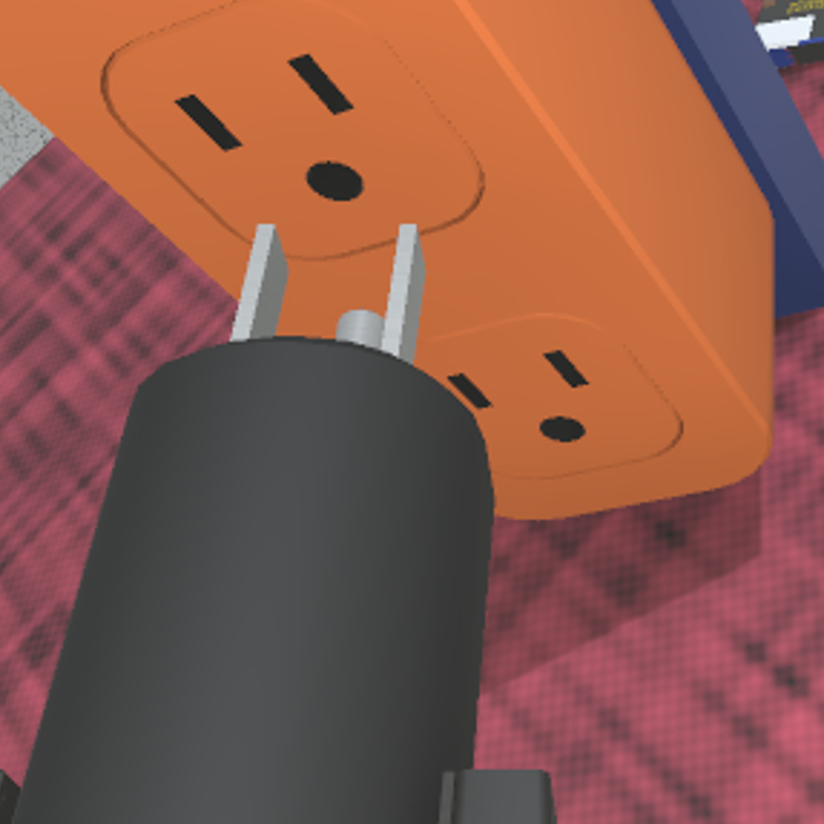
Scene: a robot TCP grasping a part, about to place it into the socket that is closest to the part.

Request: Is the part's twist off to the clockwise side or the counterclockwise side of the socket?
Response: clockwise

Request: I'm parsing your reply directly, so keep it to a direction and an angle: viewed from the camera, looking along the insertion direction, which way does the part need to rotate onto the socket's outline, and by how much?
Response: counterclockwise 25°

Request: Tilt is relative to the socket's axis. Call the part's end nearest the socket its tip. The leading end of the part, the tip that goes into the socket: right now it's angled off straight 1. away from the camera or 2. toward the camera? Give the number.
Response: 1

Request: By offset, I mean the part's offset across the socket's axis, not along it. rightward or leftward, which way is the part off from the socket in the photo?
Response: rightward

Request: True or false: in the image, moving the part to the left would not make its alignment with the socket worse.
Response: True

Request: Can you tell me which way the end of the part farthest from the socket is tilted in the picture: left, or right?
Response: Right

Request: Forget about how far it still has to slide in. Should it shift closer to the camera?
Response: Yes
